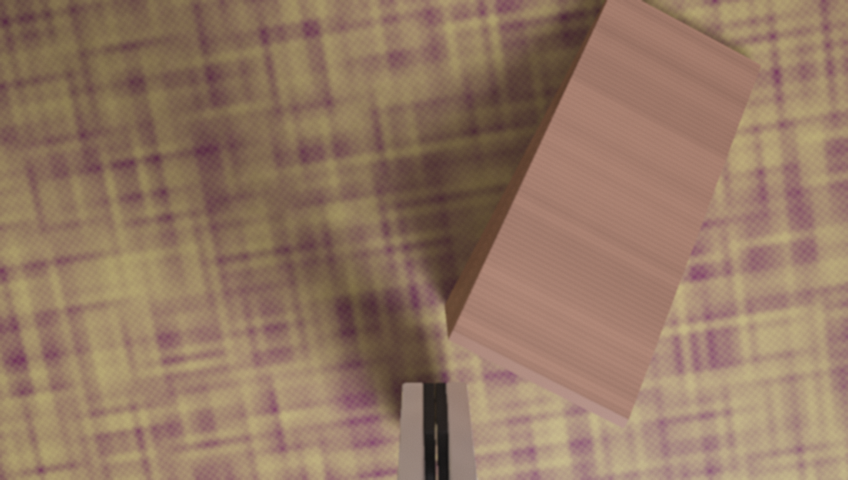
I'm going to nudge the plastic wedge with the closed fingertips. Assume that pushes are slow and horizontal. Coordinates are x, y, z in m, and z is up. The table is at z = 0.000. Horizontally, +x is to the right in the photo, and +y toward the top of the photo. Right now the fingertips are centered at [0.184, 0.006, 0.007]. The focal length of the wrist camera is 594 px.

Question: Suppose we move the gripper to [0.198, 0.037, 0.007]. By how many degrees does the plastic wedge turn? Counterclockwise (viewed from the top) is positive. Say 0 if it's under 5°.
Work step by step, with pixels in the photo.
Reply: The push goes from [435, 416] to [496, 282].
In the photo, it goes mostly up.
The center of mass is at [584, 235]. Projected to the push's height, it's at [580, 234].
The push's line passes left of the center of mass.
Pushing up, left of the center of mass, turns it clockwise.
Answer: -12
